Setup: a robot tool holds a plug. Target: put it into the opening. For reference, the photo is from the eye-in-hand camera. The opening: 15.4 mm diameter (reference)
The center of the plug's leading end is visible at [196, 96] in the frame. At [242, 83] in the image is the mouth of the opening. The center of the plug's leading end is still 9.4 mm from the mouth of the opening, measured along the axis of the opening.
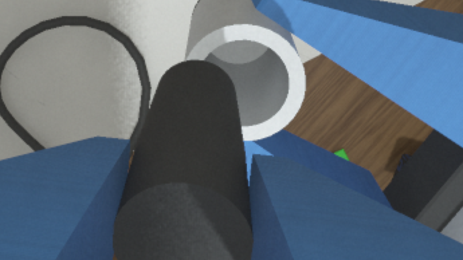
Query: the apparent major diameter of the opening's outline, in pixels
92
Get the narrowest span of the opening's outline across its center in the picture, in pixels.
86
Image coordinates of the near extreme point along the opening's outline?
[243, 39]
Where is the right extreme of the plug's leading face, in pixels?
[236, 96]
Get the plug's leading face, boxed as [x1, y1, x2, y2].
[156, 59, 236, 131]
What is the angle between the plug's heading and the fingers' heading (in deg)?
8
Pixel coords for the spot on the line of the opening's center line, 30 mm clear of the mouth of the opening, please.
[250, 162]
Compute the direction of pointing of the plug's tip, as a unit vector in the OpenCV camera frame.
[0.12, -0.33, 0.93]
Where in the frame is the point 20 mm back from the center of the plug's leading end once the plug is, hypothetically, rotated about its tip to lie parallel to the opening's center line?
[190, 150]
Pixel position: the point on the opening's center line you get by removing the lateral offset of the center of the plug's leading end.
[244, 103]
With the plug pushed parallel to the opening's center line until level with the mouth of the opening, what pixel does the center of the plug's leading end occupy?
[197, 76]
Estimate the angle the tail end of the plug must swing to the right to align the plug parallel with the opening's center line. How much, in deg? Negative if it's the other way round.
1
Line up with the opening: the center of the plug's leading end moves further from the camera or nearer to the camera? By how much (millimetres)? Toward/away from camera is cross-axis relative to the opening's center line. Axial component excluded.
1.2 mm further
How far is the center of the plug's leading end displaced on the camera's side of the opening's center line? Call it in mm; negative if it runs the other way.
1.2
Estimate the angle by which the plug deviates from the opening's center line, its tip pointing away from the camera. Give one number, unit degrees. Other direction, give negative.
-7
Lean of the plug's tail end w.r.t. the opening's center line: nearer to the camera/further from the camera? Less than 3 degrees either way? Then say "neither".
further
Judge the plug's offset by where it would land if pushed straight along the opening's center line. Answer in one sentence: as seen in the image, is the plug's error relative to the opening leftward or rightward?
Its error is leftward.
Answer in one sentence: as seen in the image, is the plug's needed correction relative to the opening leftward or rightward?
Its needed correction is rightward.
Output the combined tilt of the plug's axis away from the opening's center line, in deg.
7
